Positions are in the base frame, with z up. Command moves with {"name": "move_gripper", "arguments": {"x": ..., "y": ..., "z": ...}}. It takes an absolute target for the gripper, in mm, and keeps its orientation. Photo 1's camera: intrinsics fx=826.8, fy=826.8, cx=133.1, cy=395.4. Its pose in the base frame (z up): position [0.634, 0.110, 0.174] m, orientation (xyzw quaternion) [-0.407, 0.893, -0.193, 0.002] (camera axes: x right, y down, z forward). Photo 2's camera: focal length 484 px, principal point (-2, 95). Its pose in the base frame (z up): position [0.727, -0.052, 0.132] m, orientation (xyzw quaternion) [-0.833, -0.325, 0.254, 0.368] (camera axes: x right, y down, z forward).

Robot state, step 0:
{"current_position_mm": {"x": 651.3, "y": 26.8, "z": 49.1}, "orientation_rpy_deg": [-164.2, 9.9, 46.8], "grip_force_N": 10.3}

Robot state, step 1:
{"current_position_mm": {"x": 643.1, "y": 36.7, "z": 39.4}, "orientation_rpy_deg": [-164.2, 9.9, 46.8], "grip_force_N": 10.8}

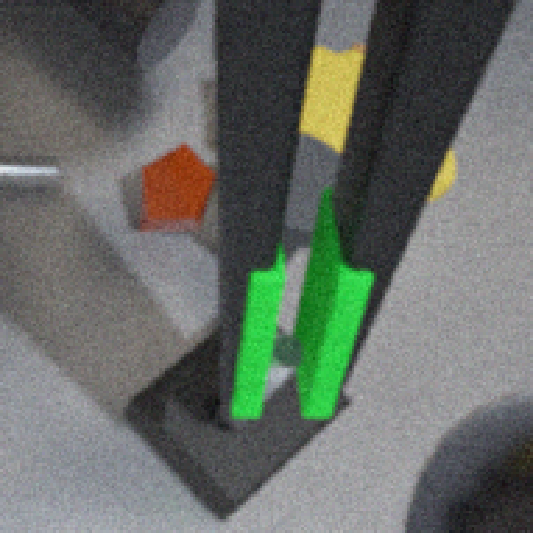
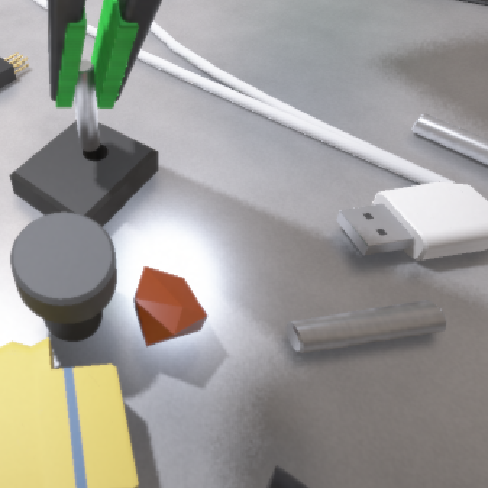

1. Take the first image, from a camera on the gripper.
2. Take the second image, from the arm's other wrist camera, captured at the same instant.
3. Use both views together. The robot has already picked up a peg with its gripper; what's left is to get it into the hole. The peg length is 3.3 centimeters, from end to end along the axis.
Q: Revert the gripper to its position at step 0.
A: {"name": "move_gripper", "arguments": {"x": 651.3, "y": 26.8, "z": 49.1}}
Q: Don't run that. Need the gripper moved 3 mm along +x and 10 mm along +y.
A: {"name": "move_gripper", "arguments": {"x": 646.1, "y": 46.7, "z": 39.4}}
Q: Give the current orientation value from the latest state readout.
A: [-164.2, 9.9, 46.8]
